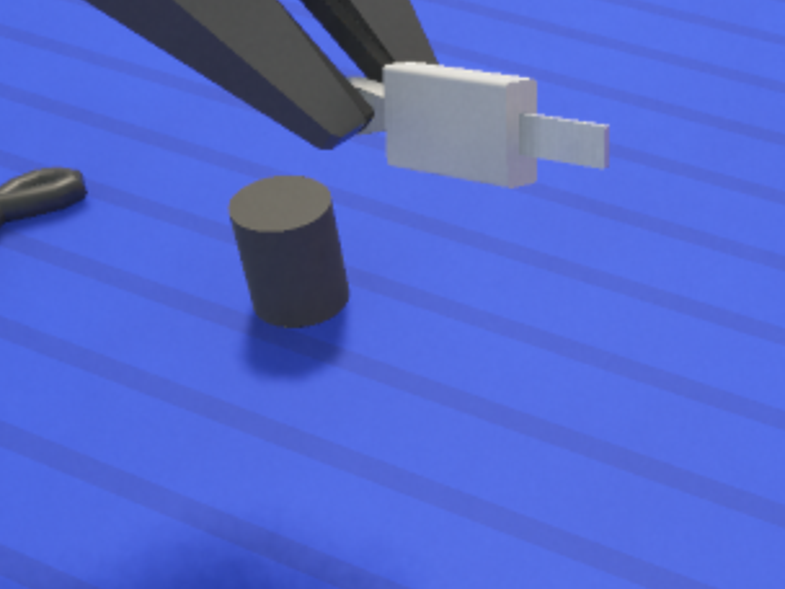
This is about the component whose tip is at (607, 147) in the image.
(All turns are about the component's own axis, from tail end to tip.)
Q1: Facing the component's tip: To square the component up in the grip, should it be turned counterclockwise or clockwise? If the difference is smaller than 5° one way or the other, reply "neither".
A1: counterclockwise
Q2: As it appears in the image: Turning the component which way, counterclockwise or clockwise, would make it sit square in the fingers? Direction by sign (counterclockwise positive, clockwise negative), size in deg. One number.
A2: 19
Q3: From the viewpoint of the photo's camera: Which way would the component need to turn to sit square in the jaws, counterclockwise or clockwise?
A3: counterclockwise
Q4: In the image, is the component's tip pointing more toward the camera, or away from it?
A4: toward
